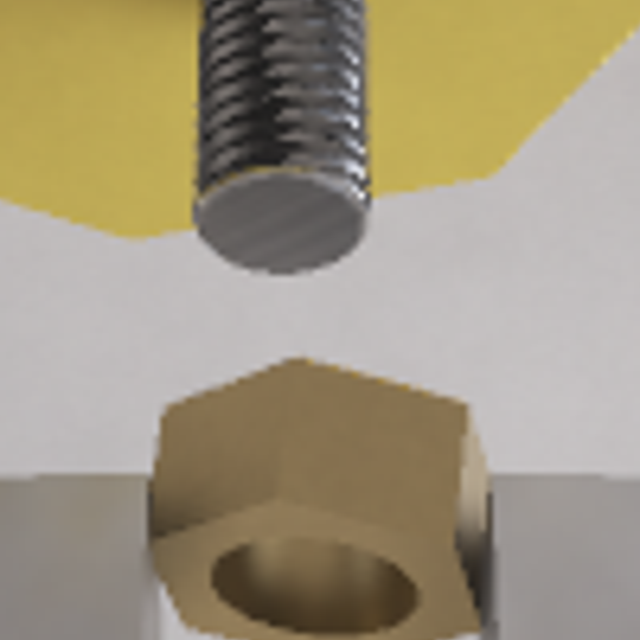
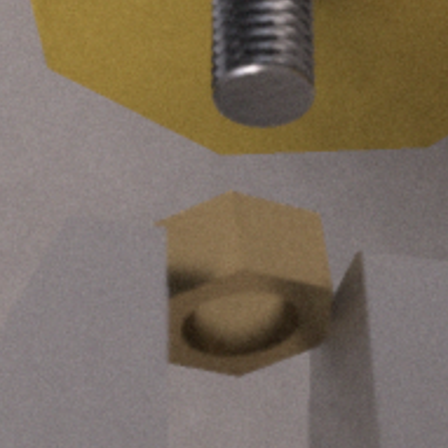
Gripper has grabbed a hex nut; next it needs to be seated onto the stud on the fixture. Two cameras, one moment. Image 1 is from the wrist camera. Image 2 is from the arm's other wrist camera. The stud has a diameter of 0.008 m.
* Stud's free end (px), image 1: (281,226)
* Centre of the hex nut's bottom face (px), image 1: (332,444)
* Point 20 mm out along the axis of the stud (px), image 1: (278,618)
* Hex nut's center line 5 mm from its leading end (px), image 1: (319,549)
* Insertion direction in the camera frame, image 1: [0.00, -0.88, 0.47]
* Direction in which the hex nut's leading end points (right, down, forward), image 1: [0.11, -0.90, 0.42]
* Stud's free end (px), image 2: (263,99)
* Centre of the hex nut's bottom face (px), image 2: (229,246)
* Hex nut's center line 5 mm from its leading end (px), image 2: (237,304)
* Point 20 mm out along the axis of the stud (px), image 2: (265,328)
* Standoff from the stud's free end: 12.5 mm
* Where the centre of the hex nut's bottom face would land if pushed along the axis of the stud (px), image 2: (229,107)
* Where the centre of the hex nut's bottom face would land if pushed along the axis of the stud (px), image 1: (332,205)
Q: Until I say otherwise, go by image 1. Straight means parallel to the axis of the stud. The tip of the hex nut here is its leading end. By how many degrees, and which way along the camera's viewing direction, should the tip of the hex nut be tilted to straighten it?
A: 3° away from the camera
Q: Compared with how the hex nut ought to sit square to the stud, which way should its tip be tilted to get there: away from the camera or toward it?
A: Away from the camera
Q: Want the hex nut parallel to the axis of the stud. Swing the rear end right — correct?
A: Yes
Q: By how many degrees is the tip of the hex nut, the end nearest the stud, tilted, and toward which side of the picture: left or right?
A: 6° to the right
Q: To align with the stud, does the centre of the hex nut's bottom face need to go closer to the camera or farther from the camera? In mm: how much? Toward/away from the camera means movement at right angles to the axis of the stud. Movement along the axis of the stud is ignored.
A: Farther, 1.6 mm
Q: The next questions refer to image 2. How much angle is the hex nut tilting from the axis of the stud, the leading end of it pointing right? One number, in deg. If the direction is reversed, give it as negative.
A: -7
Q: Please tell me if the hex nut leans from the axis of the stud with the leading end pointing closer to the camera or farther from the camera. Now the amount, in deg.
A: Farther, 1°
